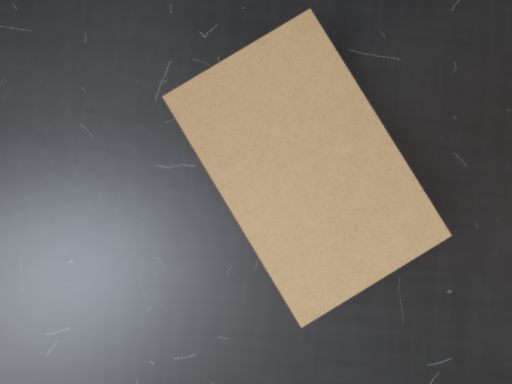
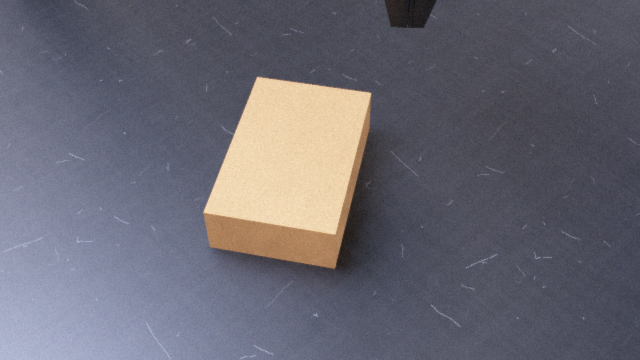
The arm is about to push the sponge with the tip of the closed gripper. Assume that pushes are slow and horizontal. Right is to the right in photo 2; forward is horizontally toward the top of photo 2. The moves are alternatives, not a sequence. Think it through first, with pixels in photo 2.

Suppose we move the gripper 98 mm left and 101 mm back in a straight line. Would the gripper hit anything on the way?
Path of the gripper's tip: (407, 23) to (211, 160)
Height above the table: 77 mm to 77 mm
Nothing is in the way.
Answer: No

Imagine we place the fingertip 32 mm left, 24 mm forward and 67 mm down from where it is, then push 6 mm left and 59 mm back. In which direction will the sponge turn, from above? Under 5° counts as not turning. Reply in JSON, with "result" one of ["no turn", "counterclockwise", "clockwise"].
Center of mass: (293, 167)
Path: (345, 85) to (336, 154)
Looking along the push, its line passes 23 mm left of the center of mass.
Pushing on the left turns it clockwise.
Answer: {"result": "clockwise"}

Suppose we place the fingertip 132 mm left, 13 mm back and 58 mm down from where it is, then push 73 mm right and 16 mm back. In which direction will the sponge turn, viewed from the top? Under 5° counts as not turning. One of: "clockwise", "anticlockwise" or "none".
Center of mass: (293, 167)
Path: (179, 117) to (302, 135)
Looking along the push, its line passes 22 mm left of the center of mass.
Pushing on the left turns it clockwise.
Answer: clockwise
